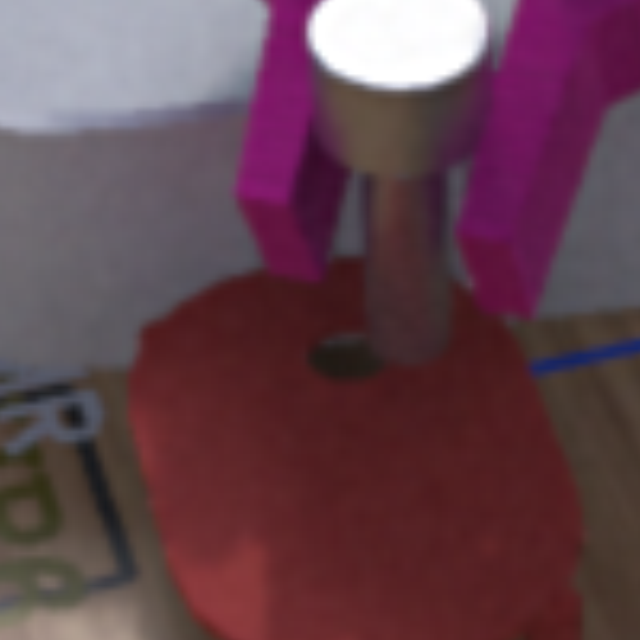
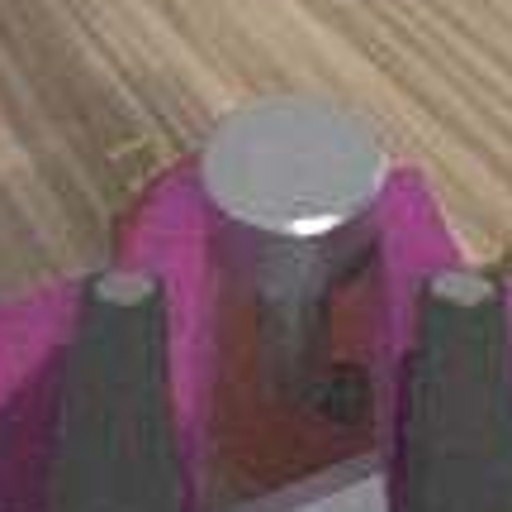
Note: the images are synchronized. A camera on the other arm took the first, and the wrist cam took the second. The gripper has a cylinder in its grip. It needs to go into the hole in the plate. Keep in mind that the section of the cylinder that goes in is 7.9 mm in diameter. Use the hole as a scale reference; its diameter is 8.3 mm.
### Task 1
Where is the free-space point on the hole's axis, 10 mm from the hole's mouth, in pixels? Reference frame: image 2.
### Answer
(350, 343)

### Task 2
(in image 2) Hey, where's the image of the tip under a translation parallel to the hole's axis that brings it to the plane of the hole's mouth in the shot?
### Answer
(293, 394)

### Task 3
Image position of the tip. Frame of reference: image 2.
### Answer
(293, 379)

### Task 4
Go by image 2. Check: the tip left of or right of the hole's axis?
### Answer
left

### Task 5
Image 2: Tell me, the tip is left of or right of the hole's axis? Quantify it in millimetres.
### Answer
left, 6.0 mm

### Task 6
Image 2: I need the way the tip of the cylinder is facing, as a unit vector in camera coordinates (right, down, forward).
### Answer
[0.00, 0.74, 0.67]

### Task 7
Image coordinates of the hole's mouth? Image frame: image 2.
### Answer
(347, 393)

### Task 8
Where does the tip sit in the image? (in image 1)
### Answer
(409, 336)

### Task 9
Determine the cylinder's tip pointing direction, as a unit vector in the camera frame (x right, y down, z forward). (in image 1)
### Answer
[-0.03, 0.76, 0.65]

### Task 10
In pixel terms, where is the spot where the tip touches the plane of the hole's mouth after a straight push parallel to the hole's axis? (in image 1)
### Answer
(409, 361)

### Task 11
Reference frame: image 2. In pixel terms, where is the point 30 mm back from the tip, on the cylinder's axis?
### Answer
(293, 201)

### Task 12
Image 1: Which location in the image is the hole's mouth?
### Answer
(348, 351)

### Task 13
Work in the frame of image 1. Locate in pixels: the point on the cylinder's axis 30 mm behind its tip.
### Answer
(402, 85)

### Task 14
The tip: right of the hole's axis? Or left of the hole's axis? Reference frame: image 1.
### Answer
right

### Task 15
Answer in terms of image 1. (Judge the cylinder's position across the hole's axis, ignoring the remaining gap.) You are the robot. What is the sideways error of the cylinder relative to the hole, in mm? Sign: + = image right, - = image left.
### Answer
+5.7 mm
